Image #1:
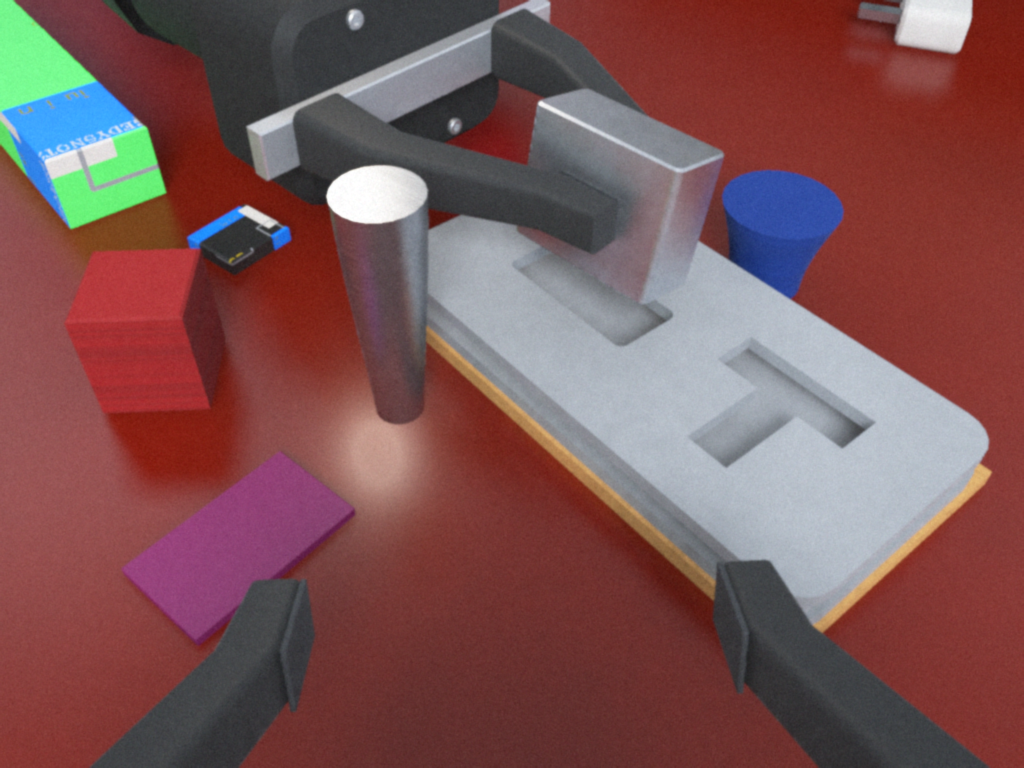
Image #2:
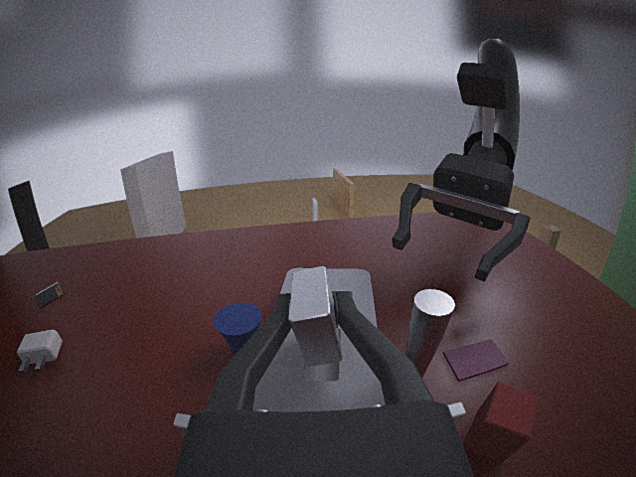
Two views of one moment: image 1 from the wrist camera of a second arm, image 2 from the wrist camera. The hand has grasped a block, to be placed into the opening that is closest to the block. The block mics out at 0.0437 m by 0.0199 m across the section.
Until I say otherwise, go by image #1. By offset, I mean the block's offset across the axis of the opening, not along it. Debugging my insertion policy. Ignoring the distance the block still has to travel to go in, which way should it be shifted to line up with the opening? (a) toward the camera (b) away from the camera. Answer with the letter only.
b
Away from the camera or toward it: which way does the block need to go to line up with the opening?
away
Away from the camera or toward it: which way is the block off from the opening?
toward
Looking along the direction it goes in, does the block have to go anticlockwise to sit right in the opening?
No
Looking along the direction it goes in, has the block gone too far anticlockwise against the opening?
Yes
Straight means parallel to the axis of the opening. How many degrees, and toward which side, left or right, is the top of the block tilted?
7 degrees, right
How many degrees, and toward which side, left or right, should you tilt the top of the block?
7 degrees, left
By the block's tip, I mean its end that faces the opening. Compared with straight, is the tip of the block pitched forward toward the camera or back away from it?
The tip is pitched forward toward the camera.
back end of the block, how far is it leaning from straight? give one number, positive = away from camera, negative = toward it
+9°
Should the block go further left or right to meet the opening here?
left
